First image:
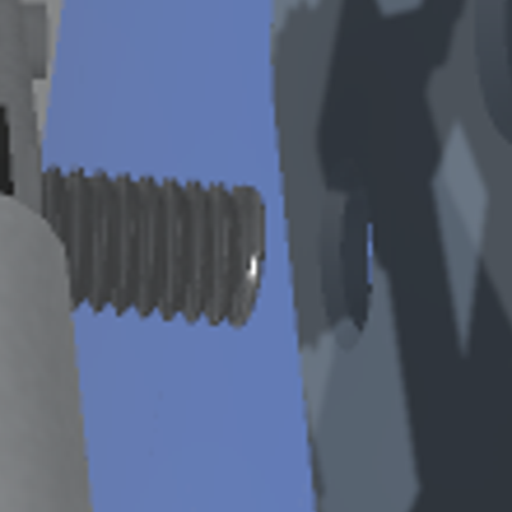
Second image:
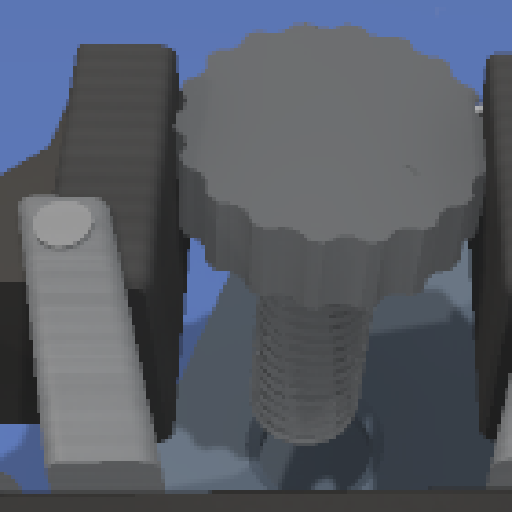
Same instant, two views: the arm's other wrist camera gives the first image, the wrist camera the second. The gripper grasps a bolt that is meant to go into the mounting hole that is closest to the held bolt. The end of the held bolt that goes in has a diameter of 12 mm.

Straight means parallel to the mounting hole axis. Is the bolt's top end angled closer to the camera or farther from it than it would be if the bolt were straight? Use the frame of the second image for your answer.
It's angled farther from the camera.
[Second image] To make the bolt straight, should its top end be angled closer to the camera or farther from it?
It should be angled closer to the camera.
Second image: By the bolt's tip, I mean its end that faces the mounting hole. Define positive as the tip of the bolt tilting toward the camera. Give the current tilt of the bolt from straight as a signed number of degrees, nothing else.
5.3
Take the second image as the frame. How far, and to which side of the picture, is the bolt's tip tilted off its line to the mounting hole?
4.3° to the left
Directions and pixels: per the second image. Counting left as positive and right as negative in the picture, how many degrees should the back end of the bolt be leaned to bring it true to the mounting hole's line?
4.3°
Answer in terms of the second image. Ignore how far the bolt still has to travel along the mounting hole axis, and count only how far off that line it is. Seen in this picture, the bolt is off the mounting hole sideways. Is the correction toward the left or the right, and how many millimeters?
Toward the right, 1.2 mm
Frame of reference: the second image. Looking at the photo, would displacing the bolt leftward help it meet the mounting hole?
No
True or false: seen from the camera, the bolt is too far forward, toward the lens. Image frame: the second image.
False
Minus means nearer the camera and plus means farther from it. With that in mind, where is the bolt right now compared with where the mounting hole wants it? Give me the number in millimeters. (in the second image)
+0.7 mm
